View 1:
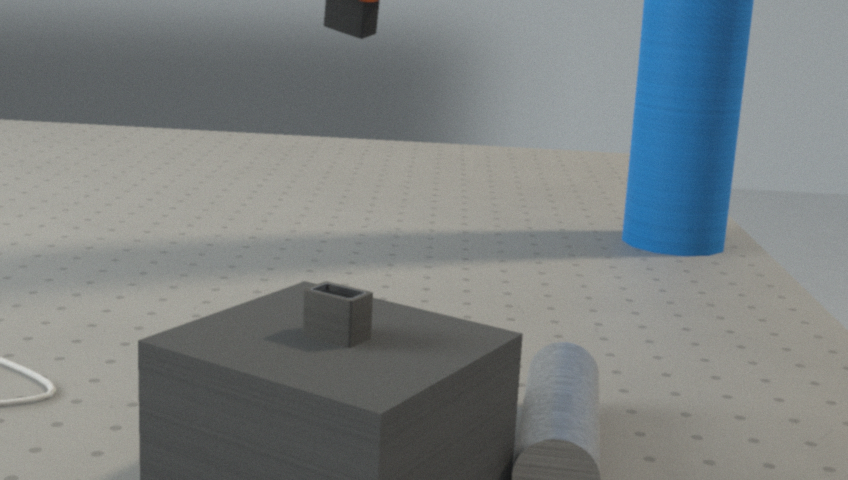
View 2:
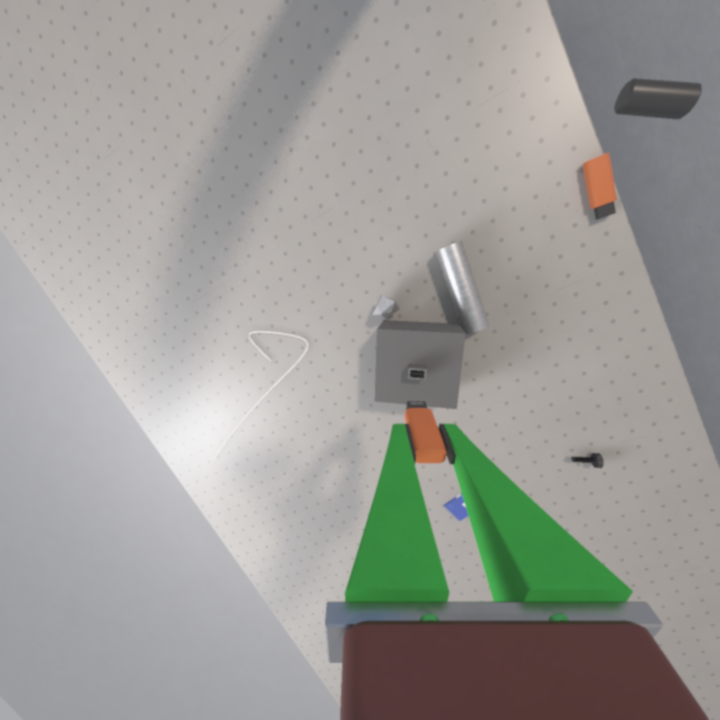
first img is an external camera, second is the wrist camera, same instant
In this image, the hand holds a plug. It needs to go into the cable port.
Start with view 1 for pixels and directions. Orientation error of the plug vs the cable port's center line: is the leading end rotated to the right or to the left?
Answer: left

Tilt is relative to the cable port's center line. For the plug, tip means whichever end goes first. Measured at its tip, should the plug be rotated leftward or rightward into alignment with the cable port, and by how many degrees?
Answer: Rightward, 3.4°

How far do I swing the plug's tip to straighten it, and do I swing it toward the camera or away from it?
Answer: 14.1°, toward the camera

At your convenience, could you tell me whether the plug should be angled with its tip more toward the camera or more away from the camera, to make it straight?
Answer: Toward

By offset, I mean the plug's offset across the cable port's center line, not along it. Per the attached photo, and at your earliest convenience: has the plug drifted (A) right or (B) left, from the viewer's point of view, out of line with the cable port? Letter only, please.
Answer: A

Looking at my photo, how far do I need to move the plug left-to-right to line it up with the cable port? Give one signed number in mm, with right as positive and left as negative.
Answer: -0.8 mm

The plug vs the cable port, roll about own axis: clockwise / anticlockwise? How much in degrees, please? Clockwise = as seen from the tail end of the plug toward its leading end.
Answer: 0.0°
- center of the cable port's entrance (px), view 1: (338, 291)
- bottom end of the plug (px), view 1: (349, 30)
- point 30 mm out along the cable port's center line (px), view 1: (341, 176)
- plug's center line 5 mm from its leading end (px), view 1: (351, 10)
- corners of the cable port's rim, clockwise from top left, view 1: (310, 289), (327, 283), (365, 292), (350, 298)
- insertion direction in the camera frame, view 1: [-0.05, 0.97, 0.25]
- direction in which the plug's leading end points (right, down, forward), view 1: [-0.12, 0.87, 0.47]
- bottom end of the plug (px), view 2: (415, 405)
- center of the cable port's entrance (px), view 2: (417, 374)
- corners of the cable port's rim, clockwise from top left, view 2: (410, 369), (425, 370), (424, 378), (409, 377)
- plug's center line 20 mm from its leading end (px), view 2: (421, 425)
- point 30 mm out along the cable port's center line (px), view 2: (416, 387)
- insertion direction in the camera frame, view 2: [0.19, -0.28, 0.94]
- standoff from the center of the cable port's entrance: 65.9 mm
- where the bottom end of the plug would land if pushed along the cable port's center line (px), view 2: (417, 372)
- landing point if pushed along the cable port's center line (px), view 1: (341, 289)
